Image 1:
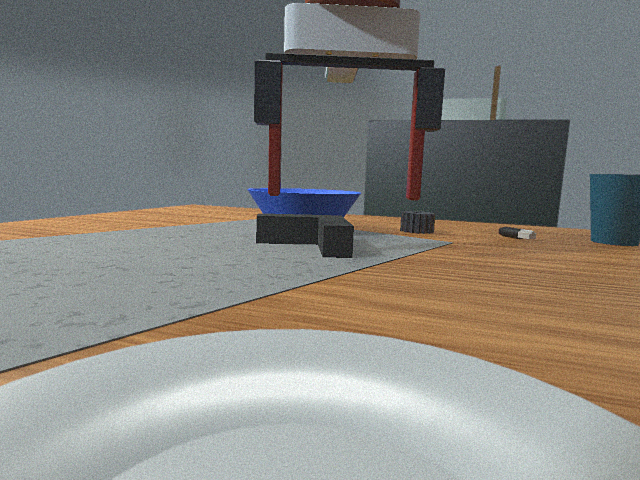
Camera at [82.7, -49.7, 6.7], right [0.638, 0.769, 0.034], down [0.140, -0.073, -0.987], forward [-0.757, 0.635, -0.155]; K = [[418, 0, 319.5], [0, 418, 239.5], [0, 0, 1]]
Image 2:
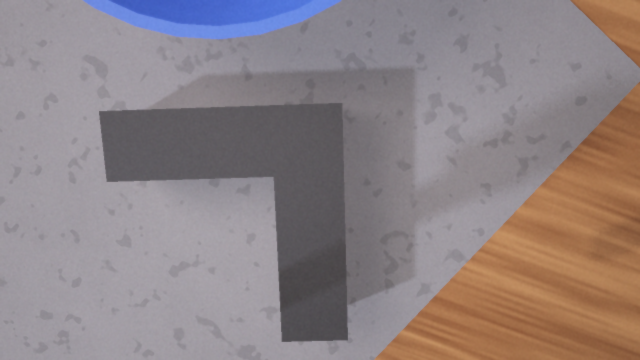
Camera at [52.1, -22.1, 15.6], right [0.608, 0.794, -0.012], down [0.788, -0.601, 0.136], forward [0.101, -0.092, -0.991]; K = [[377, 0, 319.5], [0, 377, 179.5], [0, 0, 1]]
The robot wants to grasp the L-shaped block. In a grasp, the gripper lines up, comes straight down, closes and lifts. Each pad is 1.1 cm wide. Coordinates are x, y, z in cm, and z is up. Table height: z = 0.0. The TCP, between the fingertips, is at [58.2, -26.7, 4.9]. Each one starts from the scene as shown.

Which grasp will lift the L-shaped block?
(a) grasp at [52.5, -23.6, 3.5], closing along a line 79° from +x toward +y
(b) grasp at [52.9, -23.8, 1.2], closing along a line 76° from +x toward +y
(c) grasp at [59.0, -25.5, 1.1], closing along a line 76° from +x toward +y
(b)

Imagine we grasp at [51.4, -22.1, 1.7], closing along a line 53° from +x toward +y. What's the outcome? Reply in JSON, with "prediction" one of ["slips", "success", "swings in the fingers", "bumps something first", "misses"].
{"prediction": "bumps something first"}

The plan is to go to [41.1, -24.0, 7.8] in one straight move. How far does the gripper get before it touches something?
All the way

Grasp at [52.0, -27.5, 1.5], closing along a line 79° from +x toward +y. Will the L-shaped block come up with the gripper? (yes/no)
no

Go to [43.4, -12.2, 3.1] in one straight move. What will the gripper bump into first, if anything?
The bowl

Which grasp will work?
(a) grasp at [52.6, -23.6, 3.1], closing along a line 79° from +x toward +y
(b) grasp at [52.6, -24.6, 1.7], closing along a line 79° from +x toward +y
(b)

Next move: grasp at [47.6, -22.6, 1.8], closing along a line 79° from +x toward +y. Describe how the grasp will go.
A finger hits the bowl on the way in.
